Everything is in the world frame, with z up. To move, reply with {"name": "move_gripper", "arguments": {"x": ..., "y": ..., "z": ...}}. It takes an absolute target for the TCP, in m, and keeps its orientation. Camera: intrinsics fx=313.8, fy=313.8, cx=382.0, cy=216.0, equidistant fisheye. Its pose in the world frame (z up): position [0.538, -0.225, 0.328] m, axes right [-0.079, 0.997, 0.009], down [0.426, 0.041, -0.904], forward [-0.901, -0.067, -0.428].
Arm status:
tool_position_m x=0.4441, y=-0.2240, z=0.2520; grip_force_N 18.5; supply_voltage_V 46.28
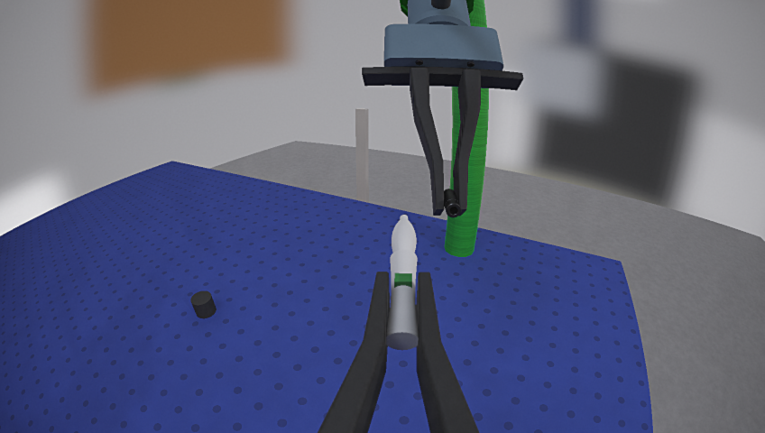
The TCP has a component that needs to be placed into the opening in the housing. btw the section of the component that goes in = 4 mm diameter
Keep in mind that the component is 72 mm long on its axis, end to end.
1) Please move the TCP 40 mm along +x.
{"name": "move_gripper", "arguments": {"x": 0.4841, "y": -0.2240, "z": 0.2520}}
